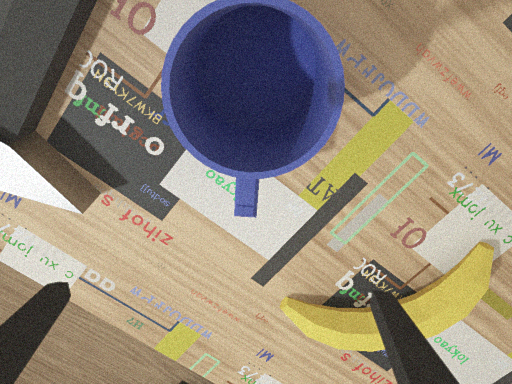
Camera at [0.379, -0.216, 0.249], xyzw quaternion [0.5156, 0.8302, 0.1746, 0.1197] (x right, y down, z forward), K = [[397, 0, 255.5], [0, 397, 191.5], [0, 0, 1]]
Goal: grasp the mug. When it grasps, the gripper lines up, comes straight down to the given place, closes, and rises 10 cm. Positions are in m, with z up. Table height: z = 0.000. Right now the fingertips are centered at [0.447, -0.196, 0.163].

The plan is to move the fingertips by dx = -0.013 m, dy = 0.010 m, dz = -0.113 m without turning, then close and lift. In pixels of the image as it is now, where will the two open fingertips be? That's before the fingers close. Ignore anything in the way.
[191, 140] and [348, 144]

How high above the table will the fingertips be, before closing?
0.049 m

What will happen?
It's held firmly, and lifts cleanly.

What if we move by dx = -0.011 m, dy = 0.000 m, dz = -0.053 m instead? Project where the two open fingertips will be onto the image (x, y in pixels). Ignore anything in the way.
[138, 180] and [352, 186]

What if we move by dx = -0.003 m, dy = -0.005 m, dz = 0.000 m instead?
[54, 274] and [361, 282]

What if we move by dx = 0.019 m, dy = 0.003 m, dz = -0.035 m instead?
[107, 268] and [327, 274]
